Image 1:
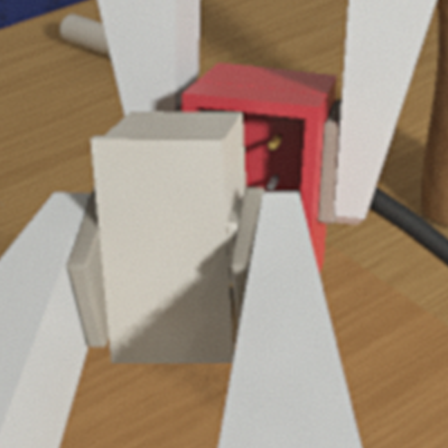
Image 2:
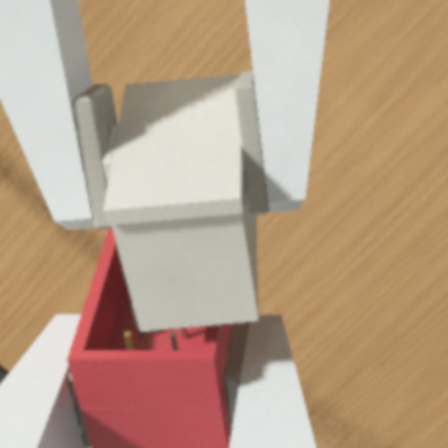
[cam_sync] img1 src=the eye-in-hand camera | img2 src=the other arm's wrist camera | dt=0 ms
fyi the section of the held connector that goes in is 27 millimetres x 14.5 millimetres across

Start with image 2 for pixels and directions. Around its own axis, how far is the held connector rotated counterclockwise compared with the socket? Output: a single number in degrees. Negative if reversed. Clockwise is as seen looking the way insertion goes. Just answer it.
5
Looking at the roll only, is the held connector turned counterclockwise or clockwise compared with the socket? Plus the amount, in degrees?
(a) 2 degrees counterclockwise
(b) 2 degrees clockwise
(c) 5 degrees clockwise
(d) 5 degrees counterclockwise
d
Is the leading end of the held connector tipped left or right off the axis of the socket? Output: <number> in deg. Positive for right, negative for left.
2
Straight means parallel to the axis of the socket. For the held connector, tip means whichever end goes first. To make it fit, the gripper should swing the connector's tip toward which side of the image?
Left
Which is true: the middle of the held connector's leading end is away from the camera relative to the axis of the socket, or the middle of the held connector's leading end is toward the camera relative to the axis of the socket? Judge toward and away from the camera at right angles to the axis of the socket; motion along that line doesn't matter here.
Toward
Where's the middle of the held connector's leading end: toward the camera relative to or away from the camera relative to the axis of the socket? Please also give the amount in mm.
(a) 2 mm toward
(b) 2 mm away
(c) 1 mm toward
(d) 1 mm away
a
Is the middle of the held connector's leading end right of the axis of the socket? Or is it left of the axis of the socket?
Right
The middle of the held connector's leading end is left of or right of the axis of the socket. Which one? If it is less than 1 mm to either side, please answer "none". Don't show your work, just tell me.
Right
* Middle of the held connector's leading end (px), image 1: (192, 209)
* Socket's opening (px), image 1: (246, 208)
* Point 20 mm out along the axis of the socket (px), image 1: (217, 256)
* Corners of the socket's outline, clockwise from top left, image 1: (195, 106), (306, 118), (293, 305), (189, 294)
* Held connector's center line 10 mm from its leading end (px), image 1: (178, 232)
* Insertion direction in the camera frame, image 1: [0.01, -0.32, 0.95]
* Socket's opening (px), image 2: (159, 281)
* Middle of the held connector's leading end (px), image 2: (203, 260)
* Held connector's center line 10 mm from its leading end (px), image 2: (190, 197)
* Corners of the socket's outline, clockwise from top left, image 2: (122, 222), (224, 222), (201, 350), (83, 350)
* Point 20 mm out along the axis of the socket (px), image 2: (134, 153)
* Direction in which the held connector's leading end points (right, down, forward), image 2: [0.04, 0.72, 0.70]
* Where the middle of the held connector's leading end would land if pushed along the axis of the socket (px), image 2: (206, 283)
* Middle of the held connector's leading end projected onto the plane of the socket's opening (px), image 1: (199, 200)
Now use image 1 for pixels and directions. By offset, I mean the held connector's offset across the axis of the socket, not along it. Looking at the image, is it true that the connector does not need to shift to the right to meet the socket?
No
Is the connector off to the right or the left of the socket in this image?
The left
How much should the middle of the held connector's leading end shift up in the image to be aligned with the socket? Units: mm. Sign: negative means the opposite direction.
-1
